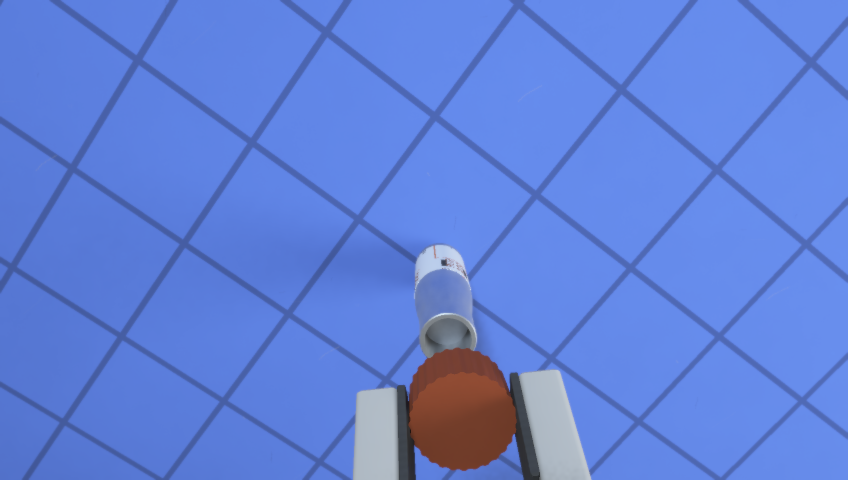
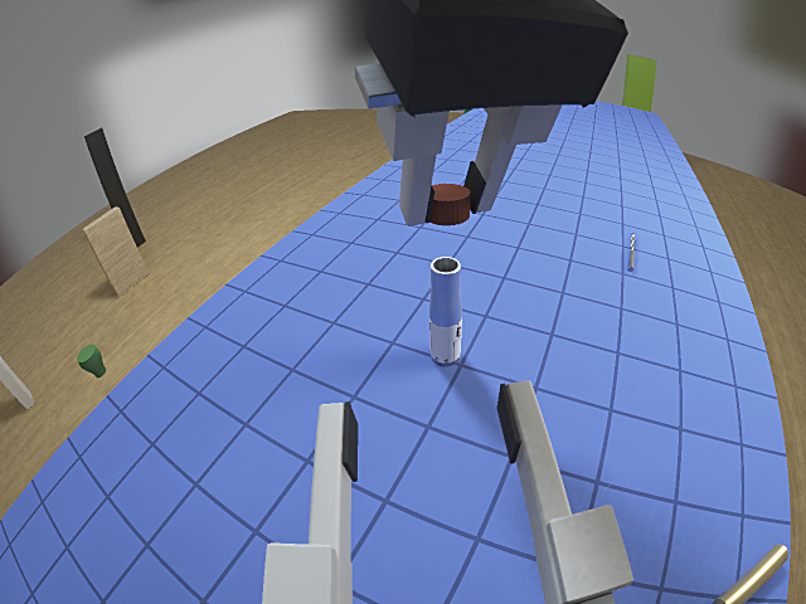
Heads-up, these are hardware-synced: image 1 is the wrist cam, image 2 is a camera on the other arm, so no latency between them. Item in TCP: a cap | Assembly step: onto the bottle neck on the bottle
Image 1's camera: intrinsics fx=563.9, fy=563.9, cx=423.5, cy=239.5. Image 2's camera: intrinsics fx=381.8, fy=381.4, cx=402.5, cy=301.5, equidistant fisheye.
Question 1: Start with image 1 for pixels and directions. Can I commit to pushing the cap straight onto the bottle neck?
No. Shift the cap 1.0 mm left. Then push it straight on.
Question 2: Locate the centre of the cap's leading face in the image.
x=458, y=393
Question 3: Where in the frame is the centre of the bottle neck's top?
x=448, y=340
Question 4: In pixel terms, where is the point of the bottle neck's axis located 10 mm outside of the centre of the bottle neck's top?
x=449, y=354
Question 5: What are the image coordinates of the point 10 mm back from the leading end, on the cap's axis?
x=461, y=413
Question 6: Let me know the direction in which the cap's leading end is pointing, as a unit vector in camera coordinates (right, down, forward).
[-0.02, -0.21, 0.98]
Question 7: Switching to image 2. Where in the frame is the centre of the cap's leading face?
x=446, y=215
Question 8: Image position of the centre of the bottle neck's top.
x=445, y=264
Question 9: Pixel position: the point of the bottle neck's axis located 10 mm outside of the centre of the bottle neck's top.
x=445, y=251
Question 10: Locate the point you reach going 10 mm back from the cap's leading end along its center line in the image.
x=446, y=199
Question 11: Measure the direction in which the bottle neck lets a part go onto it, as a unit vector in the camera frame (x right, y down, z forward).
[0.07, 0.76, 0.65]
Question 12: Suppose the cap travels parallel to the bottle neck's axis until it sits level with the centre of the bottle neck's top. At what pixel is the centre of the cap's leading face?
x=447, y=264
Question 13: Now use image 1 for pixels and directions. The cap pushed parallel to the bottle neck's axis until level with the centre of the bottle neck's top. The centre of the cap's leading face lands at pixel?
x=451, y=340
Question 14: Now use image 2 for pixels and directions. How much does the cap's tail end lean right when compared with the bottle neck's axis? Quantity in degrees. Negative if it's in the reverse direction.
0
